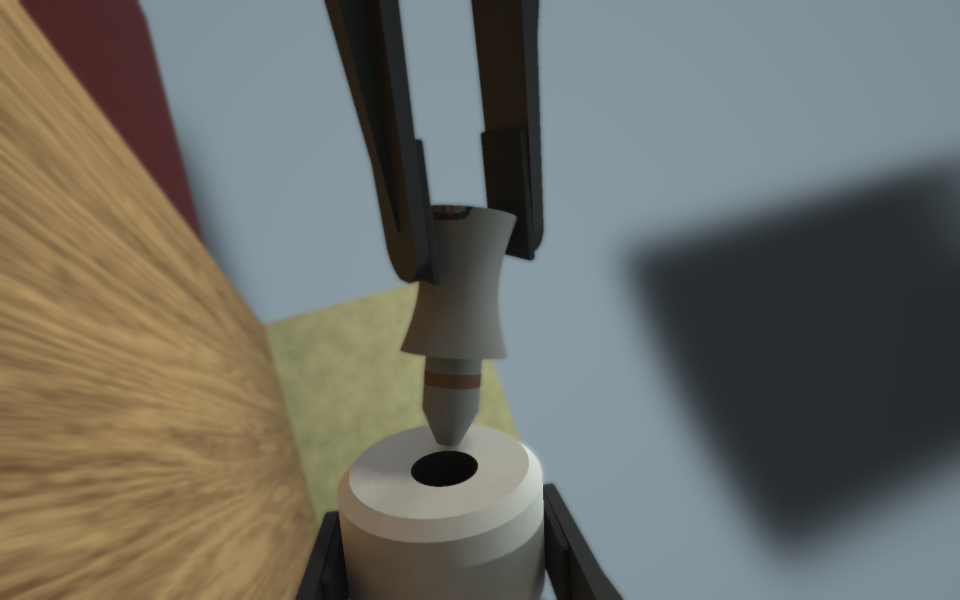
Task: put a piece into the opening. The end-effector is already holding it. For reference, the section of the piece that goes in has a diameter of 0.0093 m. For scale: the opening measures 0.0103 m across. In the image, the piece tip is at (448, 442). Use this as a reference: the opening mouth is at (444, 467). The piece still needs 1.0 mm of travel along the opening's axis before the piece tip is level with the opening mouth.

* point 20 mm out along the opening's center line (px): (435, 342)
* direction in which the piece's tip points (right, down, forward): [-0.07, 1.00, -0.01]

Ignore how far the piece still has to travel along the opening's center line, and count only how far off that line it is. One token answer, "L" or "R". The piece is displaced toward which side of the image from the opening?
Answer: R

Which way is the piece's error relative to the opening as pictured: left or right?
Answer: Right
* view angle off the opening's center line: 60°

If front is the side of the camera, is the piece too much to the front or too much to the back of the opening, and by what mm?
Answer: Too much to the back, 5.9 mm.

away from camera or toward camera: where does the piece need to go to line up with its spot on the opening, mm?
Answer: toward camera, 5.9 mm
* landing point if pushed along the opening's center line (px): (448, 448)
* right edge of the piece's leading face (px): (459, 443)
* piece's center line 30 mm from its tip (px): (460, 259)
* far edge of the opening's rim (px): (443, 451)

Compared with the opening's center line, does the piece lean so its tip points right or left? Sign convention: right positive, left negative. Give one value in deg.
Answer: -8
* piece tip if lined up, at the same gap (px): (444, 461)

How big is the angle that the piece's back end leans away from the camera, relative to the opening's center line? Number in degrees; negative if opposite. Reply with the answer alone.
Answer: 13

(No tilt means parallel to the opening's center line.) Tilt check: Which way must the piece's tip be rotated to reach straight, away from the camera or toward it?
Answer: The tip must be rotated 13° away from the camera.
